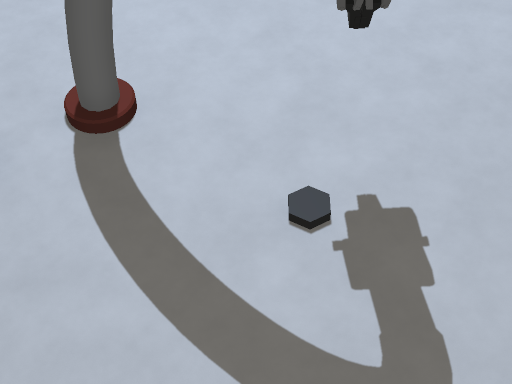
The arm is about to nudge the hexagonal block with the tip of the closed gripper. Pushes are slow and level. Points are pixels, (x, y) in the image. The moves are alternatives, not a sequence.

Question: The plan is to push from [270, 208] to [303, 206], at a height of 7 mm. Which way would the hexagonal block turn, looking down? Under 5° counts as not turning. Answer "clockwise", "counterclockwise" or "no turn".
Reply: no turn

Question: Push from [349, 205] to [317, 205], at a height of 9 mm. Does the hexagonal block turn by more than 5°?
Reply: No.

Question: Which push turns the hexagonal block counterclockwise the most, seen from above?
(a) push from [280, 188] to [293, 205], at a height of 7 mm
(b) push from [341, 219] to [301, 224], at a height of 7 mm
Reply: (a)
